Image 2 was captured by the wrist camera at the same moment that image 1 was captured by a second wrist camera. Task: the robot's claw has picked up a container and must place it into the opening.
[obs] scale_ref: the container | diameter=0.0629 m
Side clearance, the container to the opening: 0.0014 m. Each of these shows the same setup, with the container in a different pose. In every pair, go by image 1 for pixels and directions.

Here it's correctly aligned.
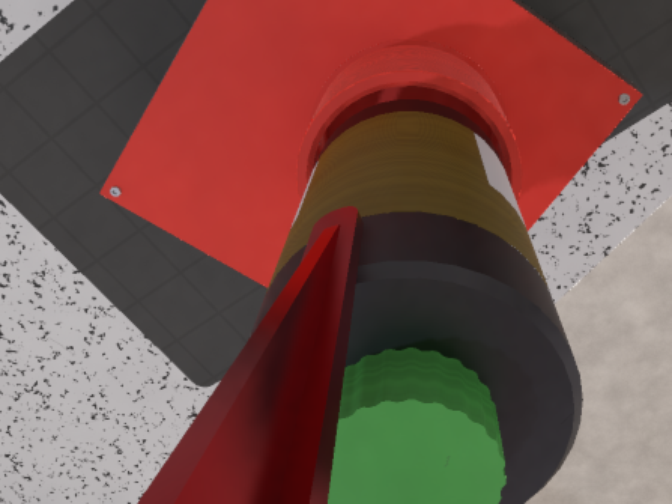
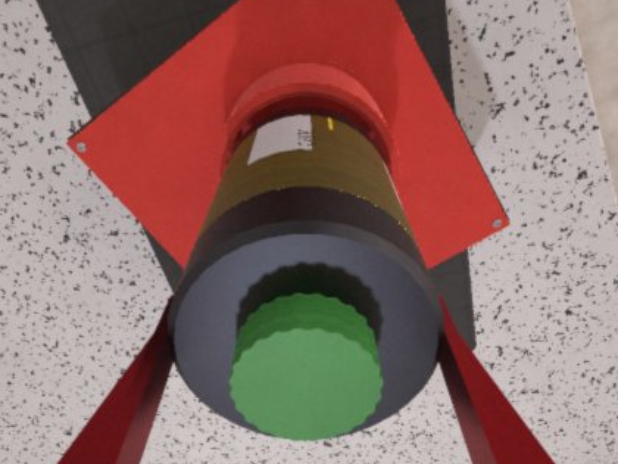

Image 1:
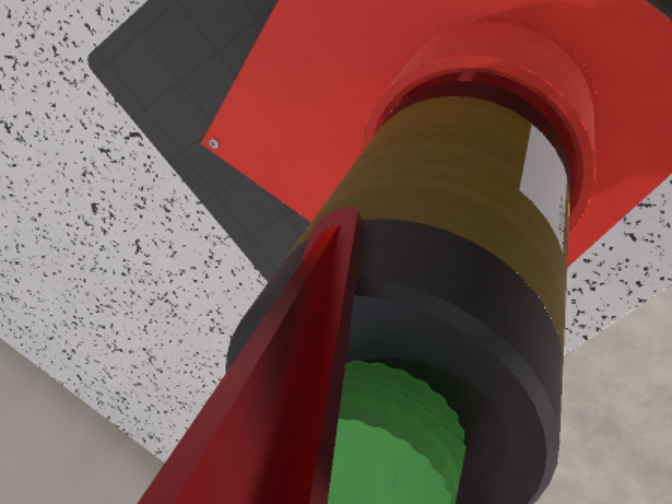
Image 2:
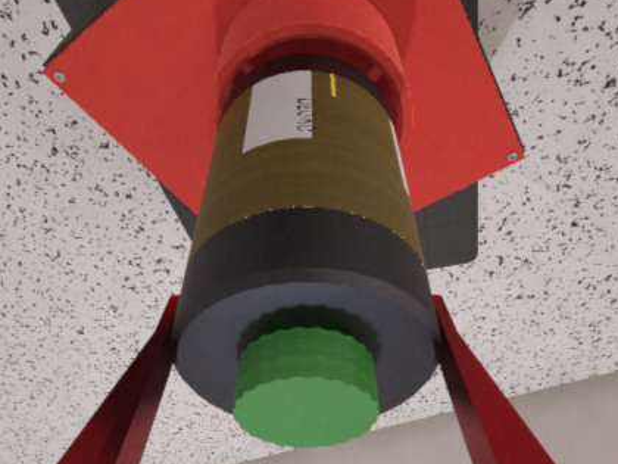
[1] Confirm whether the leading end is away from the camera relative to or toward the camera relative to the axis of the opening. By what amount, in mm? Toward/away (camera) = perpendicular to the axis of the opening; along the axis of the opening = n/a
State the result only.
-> Toward, 1.0 mm
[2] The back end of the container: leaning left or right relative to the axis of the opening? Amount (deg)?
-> 0°
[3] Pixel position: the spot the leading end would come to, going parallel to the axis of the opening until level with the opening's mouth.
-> (471, 166)
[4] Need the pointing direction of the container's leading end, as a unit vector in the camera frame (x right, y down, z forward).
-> [0.25, -0.42, 0.87]

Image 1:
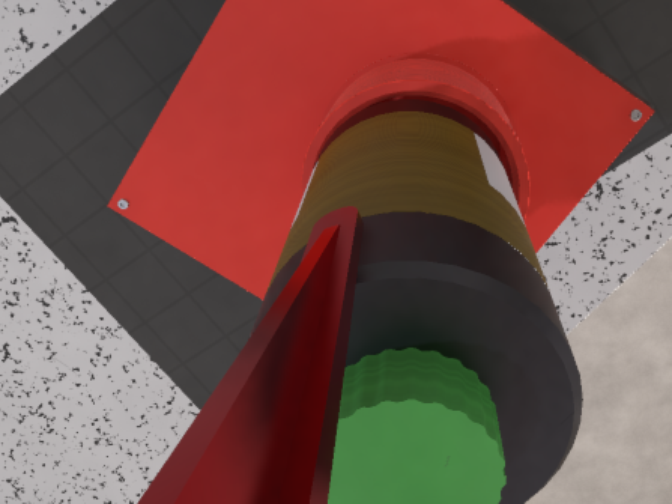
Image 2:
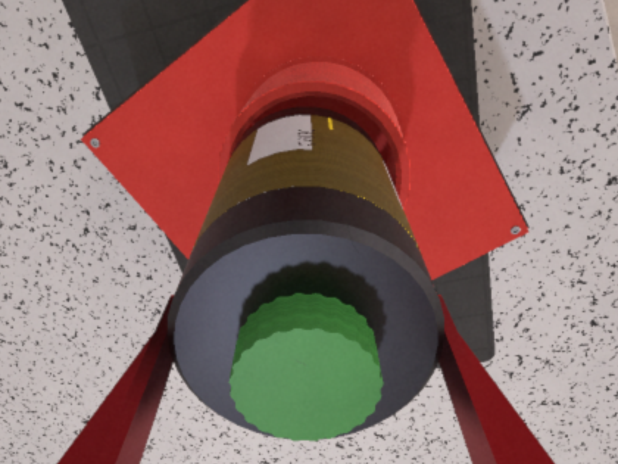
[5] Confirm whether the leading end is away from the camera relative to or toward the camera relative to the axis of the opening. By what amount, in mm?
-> Toward, 2.1 mm
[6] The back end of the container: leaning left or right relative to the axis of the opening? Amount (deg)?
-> Right, 2°
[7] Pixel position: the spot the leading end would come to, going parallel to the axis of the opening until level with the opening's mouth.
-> (409, 186)
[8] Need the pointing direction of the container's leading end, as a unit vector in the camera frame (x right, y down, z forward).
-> [0.01, -0.34, 0.94]
